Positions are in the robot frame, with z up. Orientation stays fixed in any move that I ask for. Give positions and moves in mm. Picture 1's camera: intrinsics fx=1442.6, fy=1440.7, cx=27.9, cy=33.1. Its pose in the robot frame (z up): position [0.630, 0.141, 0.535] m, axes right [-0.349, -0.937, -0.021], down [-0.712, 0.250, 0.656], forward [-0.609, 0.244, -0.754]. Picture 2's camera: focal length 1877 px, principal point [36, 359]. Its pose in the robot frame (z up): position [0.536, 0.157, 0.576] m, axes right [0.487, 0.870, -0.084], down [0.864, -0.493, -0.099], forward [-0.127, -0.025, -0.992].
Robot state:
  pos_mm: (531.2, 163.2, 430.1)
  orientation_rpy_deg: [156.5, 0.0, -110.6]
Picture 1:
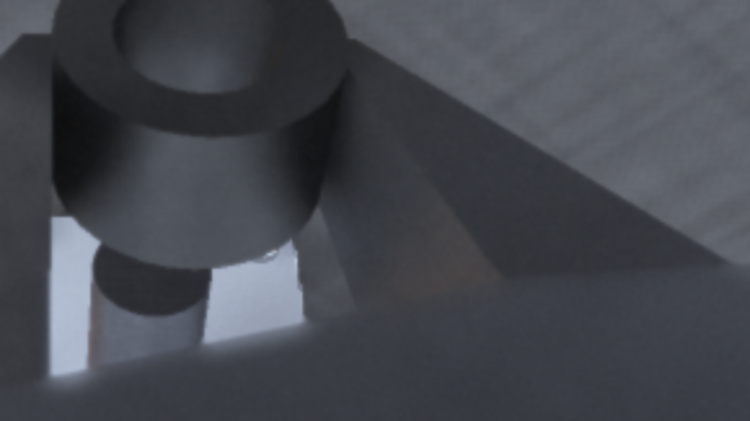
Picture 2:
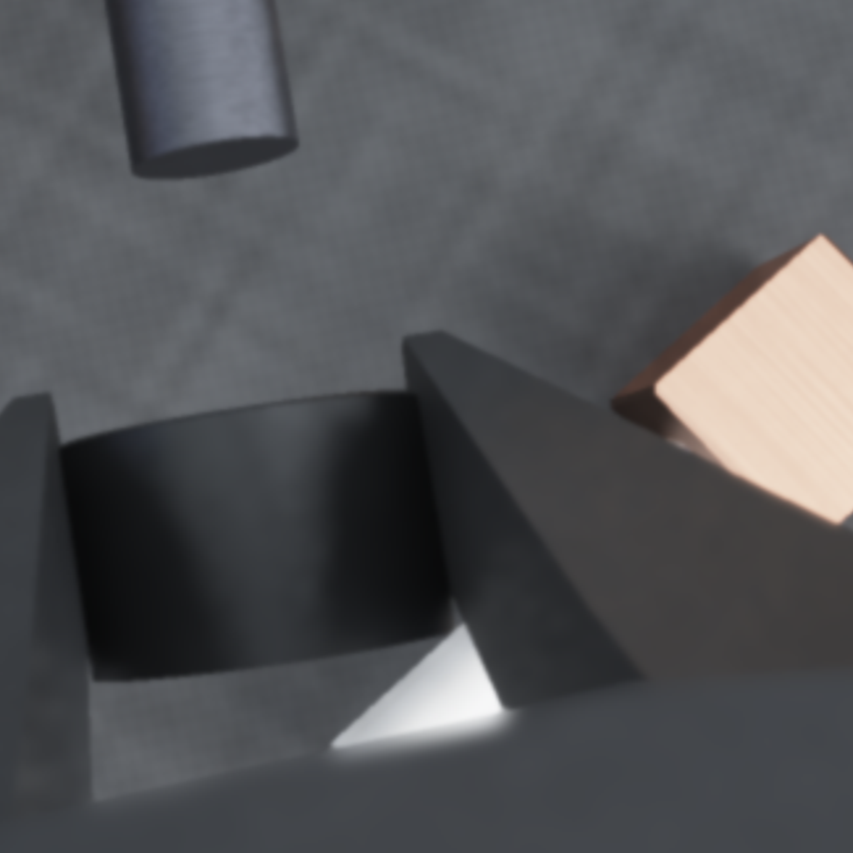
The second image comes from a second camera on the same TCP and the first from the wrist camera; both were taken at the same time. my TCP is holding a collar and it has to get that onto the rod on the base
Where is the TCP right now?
(531.2, 163.2, 430.1)
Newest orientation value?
[156.5, 0.0, -110.6]
